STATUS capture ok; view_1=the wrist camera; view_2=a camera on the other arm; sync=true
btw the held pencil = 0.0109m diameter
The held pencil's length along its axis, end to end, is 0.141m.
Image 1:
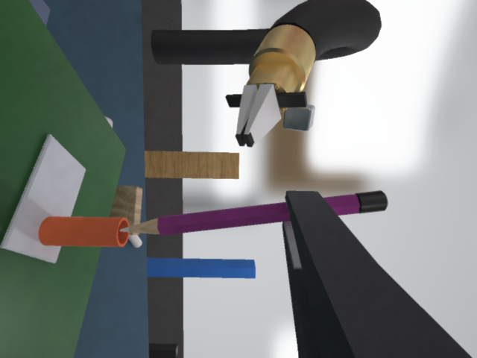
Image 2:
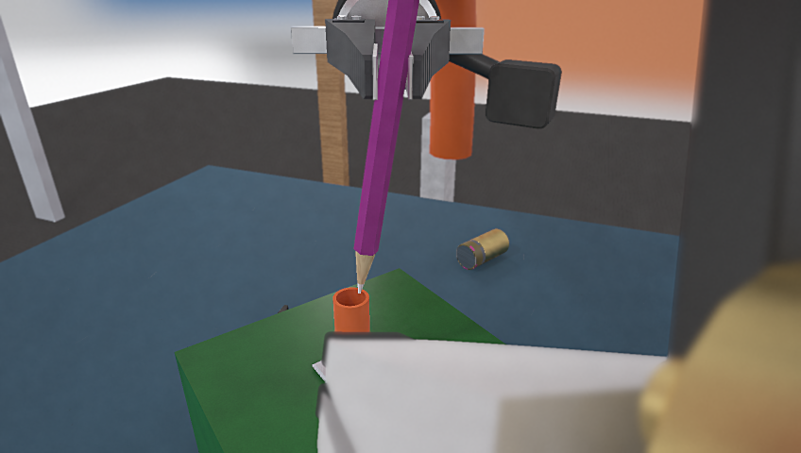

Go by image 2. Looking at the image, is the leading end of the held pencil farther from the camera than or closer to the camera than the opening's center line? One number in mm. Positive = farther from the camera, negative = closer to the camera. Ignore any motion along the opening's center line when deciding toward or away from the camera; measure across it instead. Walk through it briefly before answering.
Image 2: leading end at (359, 293), opening at (351, 297)
Image 1: leading end at (120, 230), opening at (123, 232)
Let g be the gap along the axis, d the offset away from image 2's camera, and s the offset to the right in image 2
s ≈ 3.9 mm
In image 2 it looks 1.8 mm out along the axis: 0.83 g + 0.56 d - 0.01 s = 1.8
In image 1 it looks -1.6 mm out along the axis: 0.92 g - 0.28 d - 0.27 s = -1.6
Solving: g = 0.3 mm, d = 2.9 mm
So: 2.9

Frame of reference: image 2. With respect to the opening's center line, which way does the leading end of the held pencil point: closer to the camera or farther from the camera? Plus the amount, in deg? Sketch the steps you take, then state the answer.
If it were straight, the held pencil would be seen about 56° from end-on
It's seen about 56° from end-on
Its tail end leans 56 - 56 = 0°
So: 0 deg

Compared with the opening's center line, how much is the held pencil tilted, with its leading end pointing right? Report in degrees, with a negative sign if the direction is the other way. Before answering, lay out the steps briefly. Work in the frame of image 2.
Leading end at (359, 293)
50 mm back along its center line: (374, 194)
If it were straight, that would be at (355, 192)
The difference has a component of 18.5 px right
At about 2.4 px/mm, that's 18.5 / 2.4 = 7.7 mm
Its tail end leans asin(7.7 / 50) = 9° that way, so its leading end points left
So: -9
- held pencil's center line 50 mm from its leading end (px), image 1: (209, 220)
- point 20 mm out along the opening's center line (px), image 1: (158, 232)
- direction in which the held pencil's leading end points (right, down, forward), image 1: [-0.99, 0.12, 0.06]
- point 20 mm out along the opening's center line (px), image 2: (349, 259)
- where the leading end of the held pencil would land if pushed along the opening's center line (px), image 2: (359, 293)
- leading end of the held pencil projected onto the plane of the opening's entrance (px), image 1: (119, 230)

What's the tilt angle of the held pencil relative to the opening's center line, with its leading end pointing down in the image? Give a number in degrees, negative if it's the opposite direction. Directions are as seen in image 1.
7

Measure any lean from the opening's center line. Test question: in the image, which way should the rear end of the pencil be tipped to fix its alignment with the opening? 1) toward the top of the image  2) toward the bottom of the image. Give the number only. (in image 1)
2
